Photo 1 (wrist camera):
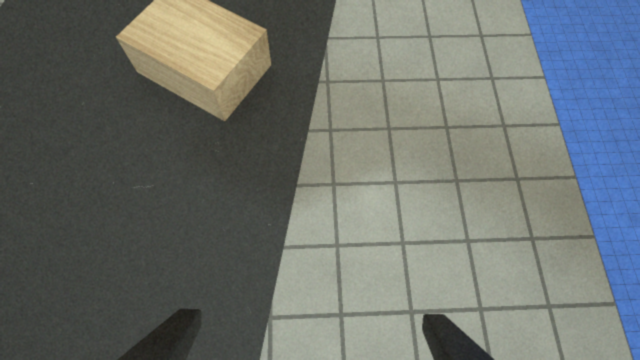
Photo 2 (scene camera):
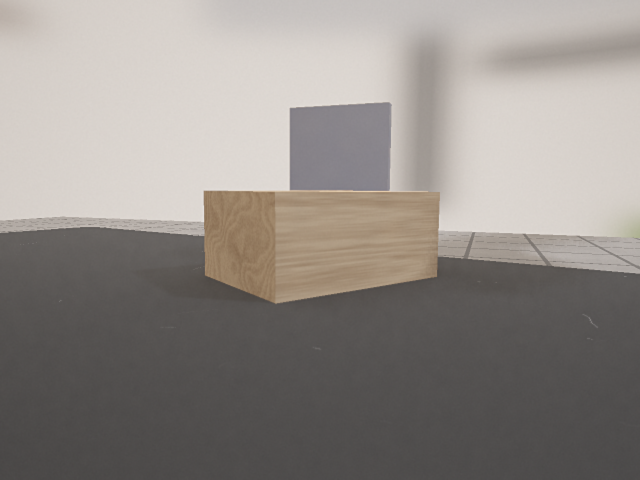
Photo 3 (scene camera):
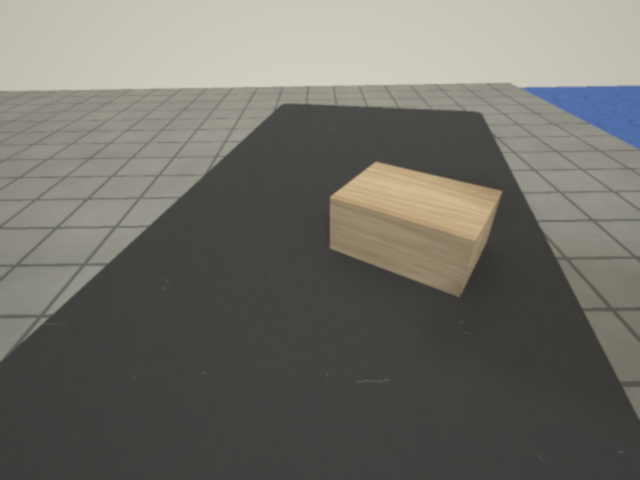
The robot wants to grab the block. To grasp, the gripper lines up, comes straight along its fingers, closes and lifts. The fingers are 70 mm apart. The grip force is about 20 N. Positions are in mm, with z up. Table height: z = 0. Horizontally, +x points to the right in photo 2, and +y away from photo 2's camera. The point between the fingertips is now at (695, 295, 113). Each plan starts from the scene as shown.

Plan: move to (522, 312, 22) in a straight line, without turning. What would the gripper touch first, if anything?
The block

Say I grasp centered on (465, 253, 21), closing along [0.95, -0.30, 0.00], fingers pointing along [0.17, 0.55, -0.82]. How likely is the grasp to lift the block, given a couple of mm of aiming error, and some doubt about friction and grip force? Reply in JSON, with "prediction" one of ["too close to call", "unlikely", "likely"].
{"prediction": "unlikely"}

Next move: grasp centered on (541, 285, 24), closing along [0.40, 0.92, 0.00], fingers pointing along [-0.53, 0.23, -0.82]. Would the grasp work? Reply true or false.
false

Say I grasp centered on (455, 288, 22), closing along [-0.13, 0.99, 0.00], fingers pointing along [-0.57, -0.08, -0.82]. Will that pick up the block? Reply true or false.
false

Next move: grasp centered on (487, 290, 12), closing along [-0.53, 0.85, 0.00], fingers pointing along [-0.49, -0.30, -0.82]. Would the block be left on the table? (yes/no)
no

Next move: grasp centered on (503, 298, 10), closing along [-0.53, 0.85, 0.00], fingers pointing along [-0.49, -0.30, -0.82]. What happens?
It's held firmly, and lifts cleanly.

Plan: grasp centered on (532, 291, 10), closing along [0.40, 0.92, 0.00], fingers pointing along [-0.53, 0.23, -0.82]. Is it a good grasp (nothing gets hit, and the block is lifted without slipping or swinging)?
No.

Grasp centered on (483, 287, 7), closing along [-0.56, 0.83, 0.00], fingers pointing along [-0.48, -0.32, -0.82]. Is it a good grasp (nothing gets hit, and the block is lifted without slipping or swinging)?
Yes

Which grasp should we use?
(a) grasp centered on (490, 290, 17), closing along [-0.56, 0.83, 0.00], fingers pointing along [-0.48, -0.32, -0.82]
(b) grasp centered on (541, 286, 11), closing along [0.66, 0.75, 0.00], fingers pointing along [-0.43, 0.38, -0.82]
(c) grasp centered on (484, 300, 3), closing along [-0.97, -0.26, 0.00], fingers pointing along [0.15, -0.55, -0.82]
(a)

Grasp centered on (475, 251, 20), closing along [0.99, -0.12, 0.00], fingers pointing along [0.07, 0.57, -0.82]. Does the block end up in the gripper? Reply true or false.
false

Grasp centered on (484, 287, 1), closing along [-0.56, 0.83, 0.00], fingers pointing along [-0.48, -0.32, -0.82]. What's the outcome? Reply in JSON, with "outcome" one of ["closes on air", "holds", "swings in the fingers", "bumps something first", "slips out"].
{"outcome": "bumps something first"}

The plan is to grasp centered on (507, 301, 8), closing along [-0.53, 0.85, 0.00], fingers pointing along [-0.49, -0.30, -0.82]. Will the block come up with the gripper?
Yes

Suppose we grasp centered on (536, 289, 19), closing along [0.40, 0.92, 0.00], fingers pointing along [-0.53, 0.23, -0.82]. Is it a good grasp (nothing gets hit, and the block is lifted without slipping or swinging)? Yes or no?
No
